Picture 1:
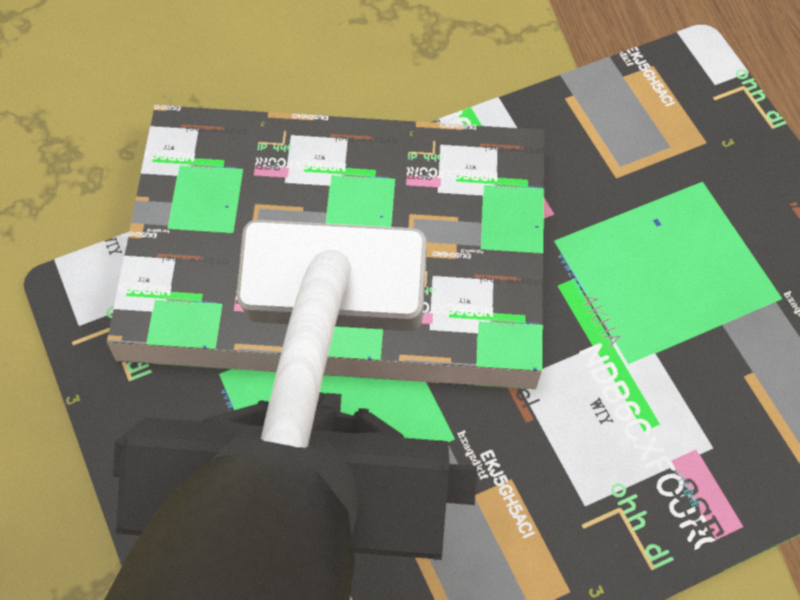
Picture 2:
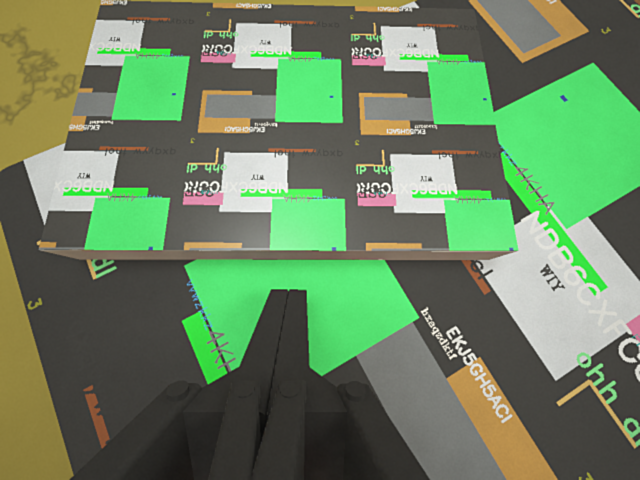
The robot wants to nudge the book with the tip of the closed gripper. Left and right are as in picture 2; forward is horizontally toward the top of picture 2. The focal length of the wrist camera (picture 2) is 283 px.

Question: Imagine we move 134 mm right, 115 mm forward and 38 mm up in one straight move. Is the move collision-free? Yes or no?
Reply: No

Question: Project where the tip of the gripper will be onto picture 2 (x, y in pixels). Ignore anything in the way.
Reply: (617, 21)

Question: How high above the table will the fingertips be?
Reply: 48 mm
